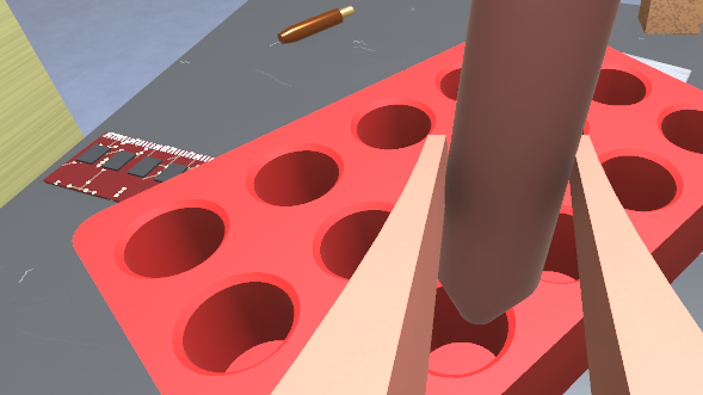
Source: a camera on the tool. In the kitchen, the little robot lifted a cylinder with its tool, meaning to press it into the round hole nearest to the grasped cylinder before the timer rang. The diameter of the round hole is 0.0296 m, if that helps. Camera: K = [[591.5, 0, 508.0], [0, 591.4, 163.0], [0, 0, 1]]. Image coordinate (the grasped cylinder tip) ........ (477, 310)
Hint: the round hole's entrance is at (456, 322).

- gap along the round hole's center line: 3.2 mm
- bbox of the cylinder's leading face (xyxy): [459, 297, 494, 324]
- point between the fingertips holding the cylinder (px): (508, 149)
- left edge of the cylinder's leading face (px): (459, 309)
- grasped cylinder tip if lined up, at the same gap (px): (455, 315)
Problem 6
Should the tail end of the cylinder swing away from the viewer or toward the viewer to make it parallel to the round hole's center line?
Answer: toward
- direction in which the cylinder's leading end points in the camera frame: [-0.18, 0.82, 0.54]
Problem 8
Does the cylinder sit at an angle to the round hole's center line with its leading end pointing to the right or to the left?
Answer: left
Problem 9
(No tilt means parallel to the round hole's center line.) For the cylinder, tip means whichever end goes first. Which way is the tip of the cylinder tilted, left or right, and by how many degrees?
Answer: Left, 10 degrees
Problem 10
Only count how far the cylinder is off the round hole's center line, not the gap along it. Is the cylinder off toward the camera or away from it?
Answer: away
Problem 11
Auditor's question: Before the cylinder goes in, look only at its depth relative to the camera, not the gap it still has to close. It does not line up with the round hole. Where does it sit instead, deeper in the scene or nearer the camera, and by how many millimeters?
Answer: Deeper in the scene, 1.2 mm
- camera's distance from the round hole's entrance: 17.3 cm
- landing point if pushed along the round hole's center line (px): (477, 317)
